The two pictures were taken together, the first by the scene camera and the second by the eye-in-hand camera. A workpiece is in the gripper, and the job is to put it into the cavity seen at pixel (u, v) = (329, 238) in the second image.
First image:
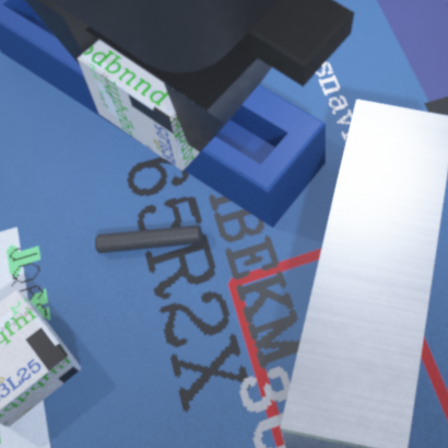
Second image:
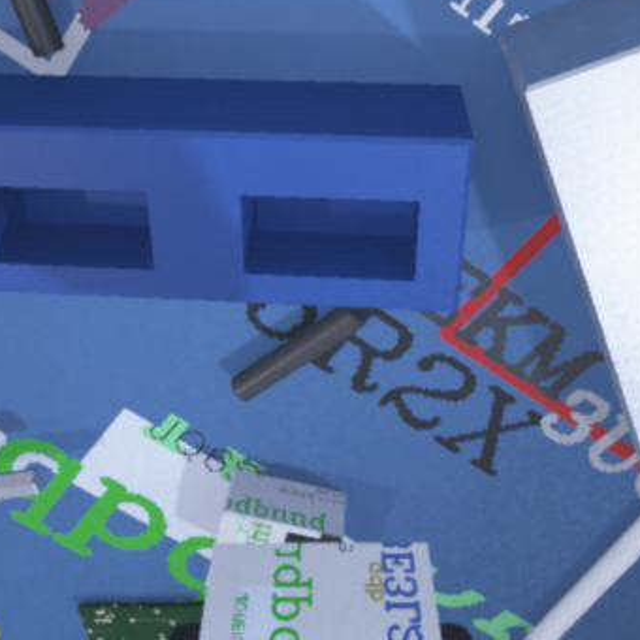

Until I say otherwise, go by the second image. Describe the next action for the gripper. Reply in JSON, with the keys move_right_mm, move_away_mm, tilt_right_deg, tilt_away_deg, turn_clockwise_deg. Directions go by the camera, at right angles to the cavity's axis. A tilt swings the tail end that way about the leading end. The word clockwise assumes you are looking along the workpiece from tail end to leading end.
{"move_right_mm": -3.9, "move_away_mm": -27.0, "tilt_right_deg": -5, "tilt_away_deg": 0, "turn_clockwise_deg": 0}
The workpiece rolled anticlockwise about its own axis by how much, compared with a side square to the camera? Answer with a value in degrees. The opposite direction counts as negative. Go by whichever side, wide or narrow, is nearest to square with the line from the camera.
0
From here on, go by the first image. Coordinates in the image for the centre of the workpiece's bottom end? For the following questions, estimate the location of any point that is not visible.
(158, 124)
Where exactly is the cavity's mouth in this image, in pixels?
(239, 127)
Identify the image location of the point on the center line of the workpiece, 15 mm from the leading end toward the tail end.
(149, 89)
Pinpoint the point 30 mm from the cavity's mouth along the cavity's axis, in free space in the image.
(228, 64)
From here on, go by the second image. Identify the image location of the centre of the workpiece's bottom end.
(320, 576)
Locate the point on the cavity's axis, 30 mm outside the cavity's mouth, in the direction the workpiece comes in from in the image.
(310, 367)
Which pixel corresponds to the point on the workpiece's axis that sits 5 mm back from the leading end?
(320, 613)
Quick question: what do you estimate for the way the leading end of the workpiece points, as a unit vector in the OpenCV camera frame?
[0.00, -0.44, 0.90]
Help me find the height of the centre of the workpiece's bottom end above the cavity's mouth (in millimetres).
36
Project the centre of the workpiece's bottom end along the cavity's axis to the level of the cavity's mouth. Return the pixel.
(337, 383)
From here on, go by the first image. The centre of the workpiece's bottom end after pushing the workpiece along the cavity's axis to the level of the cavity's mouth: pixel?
(184, 195)
